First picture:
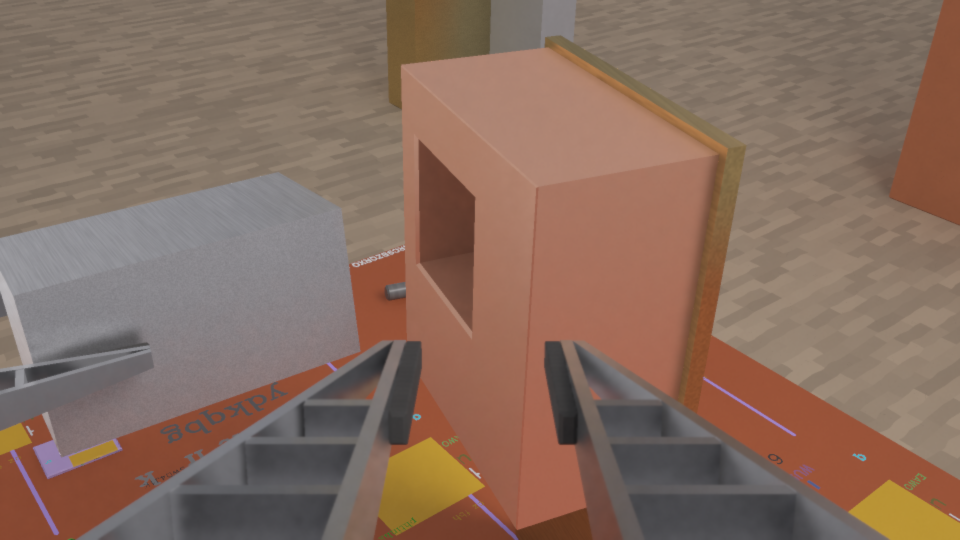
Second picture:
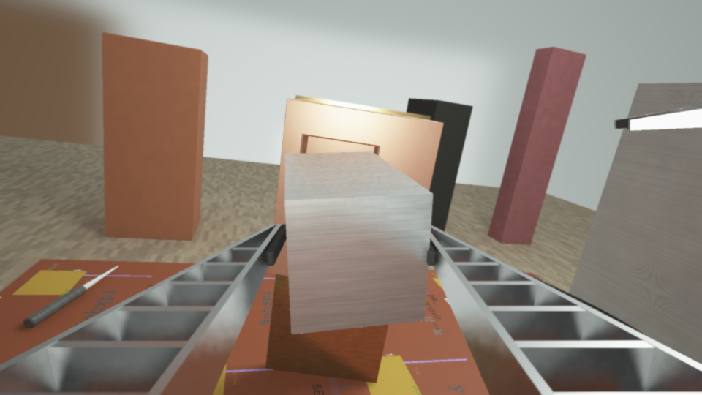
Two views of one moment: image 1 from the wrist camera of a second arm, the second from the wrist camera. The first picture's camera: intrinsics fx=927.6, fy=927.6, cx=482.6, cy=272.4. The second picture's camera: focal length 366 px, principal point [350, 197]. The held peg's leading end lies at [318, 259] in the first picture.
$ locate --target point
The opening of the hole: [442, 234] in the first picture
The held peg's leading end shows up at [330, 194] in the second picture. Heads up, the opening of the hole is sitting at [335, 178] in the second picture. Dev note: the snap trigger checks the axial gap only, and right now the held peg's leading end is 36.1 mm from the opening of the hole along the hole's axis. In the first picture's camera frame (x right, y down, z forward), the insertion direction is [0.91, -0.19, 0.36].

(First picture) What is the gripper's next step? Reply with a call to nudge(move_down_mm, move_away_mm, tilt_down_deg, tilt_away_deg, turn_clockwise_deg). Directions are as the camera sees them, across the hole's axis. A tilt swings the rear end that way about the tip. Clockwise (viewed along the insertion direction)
nudge(-0.2, -1.4, -5, 8, 9)

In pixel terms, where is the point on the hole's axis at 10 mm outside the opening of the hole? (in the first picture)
[409, 240]

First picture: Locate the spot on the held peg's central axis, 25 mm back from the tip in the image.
[229, 285]

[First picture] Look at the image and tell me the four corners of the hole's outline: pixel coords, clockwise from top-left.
[415, 138], [473, 199], [470, 334], [416, 263]

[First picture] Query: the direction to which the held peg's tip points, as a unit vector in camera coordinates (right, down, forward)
[0.83, -0.28, 0.49]

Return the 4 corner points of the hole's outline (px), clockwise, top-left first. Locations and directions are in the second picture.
[303, 135], [378, 147], [366, 218], [294, 207]

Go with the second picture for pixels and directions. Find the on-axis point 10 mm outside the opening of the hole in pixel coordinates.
[335, 181]

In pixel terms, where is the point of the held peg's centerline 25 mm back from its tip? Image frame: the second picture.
[337, 210]

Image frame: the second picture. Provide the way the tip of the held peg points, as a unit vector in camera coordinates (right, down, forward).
[-0.17, -0.27, 0.95]

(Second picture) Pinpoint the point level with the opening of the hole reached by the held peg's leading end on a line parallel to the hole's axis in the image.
[333, 179]

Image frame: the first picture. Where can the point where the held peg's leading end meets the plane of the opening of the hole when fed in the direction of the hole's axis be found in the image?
[440, 235]

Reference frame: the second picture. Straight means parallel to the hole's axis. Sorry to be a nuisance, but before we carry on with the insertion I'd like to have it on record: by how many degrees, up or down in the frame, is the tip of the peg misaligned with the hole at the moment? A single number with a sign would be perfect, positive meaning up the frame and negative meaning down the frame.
+1.7°
